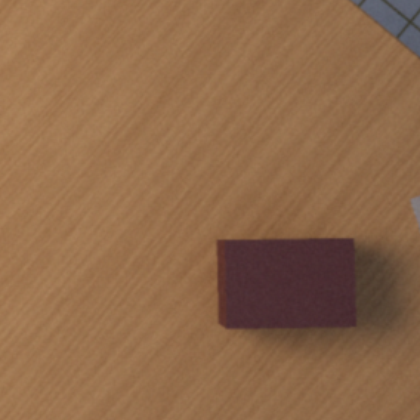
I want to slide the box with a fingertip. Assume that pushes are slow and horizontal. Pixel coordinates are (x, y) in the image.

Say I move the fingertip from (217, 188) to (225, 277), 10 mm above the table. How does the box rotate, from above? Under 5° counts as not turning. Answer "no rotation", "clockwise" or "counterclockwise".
counterclockwise
